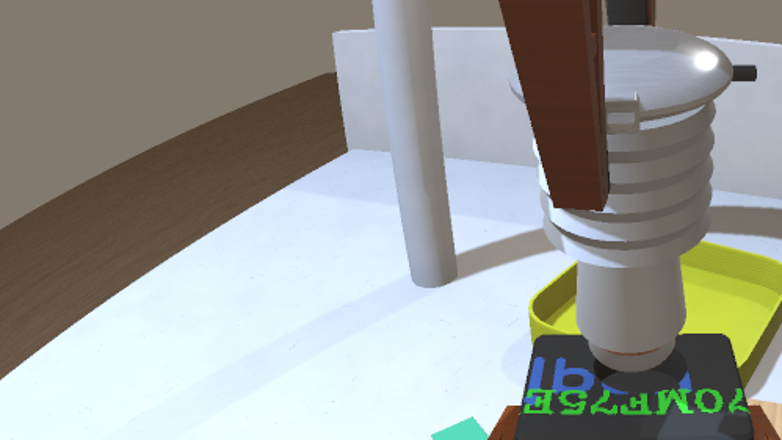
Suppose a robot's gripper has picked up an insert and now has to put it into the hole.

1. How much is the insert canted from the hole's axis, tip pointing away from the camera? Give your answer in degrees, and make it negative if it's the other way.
13
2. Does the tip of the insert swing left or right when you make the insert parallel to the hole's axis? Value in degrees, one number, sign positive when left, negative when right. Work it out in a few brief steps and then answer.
Tip at [632, 341]
50 mm back along its center line: [624, 153]
If it were straight, that would be at [633, 132]
The difference has a component of 7.8 px left
At about 5.11 px/mm, that's 7.8 / 5.11 = 1.5 mm
Its rear end leans asin(1.5 / 50) = 2° that way, so its tip points right
Answer: 2
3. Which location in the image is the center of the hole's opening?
[640, 365]
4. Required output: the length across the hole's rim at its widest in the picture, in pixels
93 px
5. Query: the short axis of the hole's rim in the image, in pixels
53 px
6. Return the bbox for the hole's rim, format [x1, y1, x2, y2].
[593, 340, 687, 393]
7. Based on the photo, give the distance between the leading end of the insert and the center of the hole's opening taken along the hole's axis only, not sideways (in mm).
8.2 mm
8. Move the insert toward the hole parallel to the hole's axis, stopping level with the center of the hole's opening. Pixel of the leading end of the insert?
[631, 369]
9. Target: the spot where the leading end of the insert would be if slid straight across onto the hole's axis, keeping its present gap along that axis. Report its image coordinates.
[640, 337]
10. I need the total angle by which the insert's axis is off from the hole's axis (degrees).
13°
